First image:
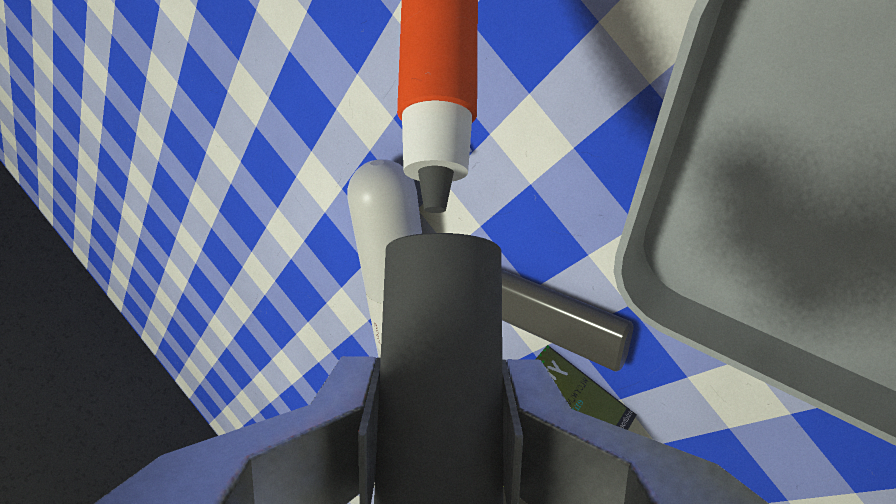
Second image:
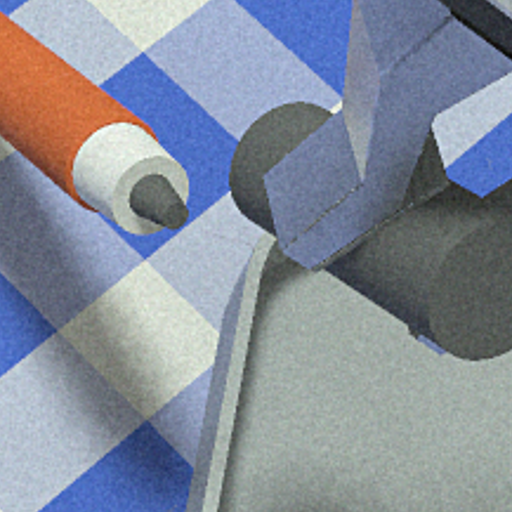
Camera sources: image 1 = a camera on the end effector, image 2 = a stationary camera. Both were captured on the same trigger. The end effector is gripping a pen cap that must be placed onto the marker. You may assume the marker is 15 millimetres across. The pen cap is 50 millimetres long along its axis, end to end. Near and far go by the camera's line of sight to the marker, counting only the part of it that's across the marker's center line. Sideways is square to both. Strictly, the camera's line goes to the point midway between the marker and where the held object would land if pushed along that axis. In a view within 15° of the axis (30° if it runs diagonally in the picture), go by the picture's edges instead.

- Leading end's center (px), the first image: (443, 249)
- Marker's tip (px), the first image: (435, 210)
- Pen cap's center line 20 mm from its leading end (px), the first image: (441, 366)
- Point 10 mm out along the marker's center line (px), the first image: (433, 257)
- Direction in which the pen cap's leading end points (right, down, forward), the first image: [0.02, -0.96, 0.26]
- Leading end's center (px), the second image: (286, 164)
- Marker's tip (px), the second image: (175, 216)
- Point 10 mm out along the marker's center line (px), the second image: (207, 242)
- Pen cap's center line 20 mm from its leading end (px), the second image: (363, 211)
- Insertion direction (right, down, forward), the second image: [-0.29, -0.35, 0.89]
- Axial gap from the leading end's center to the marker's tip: 12.0 mm
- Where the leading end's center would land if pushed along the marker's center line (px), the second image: (246, 135)
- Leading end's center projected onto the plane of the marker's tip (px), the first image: (444, 183)
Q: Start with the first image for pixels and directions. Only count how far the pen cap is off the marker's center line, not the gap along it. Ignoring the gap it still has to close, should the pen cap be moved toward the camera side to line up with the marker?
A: No
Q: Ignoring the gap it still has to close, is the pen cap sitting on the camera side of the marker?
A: Yes
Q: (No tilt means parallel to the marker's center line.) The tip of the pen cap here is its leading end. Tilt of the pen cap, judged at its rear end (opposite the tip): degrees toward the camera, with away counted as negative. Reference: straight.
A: 2.8°
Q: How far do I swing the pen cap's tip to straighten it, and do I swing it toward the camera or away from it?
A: 2.8°, toward the camera
